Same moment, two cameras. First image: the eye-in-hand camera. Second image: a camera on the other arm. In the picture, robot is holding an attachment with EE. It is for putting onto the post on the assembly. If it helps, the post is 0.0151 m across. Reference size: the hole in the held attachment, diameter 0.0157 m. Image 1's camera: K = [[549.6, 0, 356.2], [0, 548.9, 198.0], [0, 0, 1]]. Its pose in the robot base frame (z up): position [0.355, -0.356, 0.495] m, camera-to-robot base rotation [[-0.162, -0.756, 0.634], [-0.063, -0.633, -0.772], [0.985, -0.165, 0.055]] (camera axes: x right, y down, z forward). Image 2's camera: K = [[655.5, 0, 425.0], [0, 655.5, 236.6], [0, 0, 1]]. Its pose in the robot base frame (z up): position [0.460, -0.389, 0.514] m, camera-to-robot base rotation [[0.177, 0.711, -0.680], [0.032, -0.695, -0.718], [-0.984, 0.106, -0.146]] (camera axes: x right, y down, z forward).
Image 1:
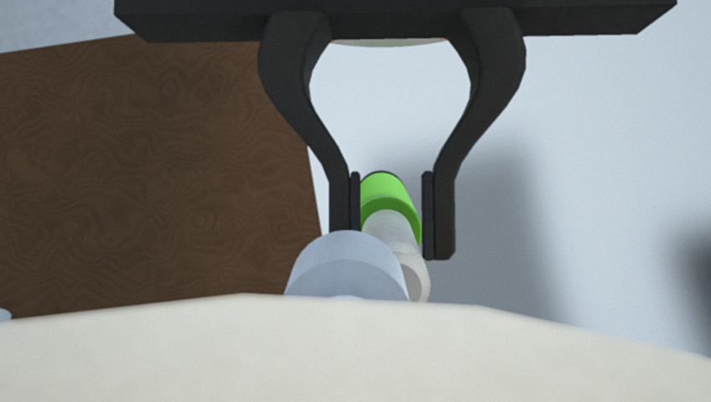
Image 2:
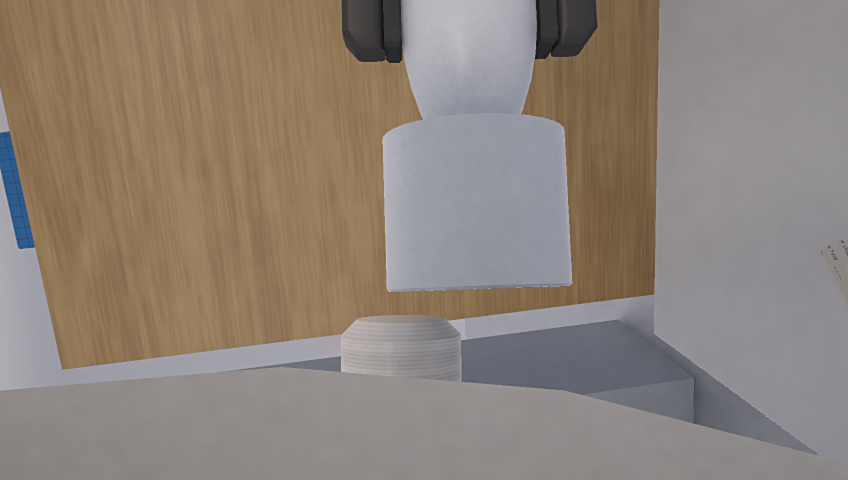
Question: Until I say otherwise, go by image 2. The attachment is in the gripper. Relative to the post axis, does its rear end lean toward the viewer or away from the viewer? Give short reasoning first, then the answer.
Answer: Leading end at [478, 288]
30 mm back along its center line: [469, 50]
If it were straight, that would be at [475, 46]
The difference has a component of 3.7 px away from the viewer
At about 2.62 px/mm, that's 3.7 / 2.62 = 1.4 mm
Its rear end leans asin(1.4 / 30) = 3° that way, so its leading end points toward the viewer
=> away
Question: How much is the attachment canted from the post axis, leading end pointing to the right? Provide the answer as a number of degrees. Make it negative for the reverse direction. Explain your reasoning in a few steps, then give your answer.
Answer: Leading end at [478, 288]
30 mm back along its center line: [469, 50]
If it were straight, that would be at [475, 46]
The difference has a component of 5.8 px to the left
At about 7.99 px/mm, that's 5.8 / 7.99 = 0.7 mm
Its rear end leans asin(0.7 / 30) = 1° that way, so its leading end points to the right
=> 1
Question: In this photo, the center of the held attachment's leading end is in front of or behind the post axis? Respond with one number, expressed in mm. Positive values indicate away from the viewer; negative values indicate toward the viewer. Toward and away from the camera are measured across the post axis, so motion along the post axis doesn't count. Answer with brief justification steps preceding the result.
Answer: Image 2: leading end at [478, 288], post at [400, 318]
Image 1: leading end at [347, 284], post at [394, 288]
Let g be the gap along the axis, d the offset away from image 2's camera, and s the offset to the right in image 2
s ≈ 9.7 mm
In image 2 it looks 3.5 mm out along the axis: 1.0 g + 0.09 d - 0.01 s = 3.5
In image 1 it looks -2.2 mm out along the axis: 0.31 g + 0.94 d - 0.15 s = -2.2
Solving: g = 3.8 mm, d = -2.0 mm
=> -2.0
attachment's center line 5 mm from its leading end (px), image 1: [346, 293]
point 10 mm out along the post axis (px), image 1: [397, 305]
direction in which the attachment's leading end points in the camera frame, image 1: [0.00, -0.20, 0.98]
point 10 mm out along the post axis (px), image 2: [400, 239]
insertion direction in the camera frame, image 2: [0.01, 1.00, -0.04]
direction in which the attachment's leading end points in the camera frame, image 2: [0.03, 1.00, -0.08]
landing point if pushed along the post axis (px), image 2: [479, 319]
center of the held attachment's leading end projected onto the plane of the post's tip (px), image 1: [347, 278]
